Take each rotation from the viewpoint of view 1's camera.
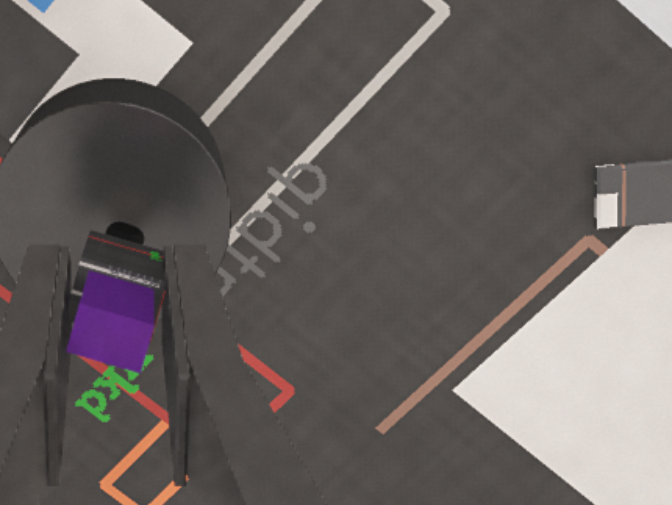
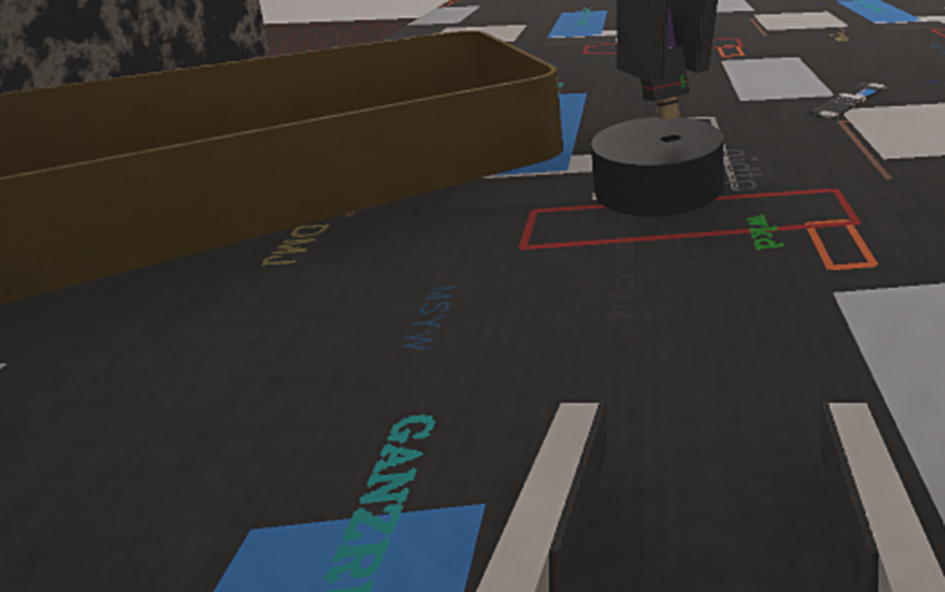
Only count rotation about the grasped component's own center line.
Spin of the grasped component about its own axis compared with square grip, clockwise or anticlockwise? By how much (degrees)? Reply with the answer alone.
clockwise, 15°
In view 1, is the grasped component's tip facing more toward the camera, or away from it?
away
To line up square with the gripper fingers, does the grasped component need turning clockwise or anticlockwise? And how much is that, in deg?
anticlockwise, 15°
